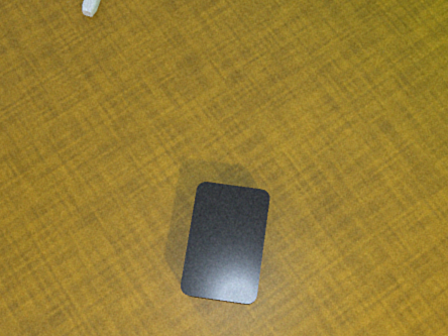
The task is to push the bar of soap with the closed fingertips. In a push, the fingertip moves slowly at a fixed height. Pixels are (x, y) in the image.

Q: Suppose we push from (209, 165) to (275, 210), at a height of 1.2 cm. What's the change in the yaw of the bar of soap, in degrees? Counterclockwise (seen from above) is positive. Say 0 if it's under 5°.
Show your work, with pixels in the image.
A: In the image, it goes mostly right.
The center of mass is at (226, 244).
The push's line passes above the center of mass.
Pushing right, above the center of mass, turns it clockwise.
Answer: -35
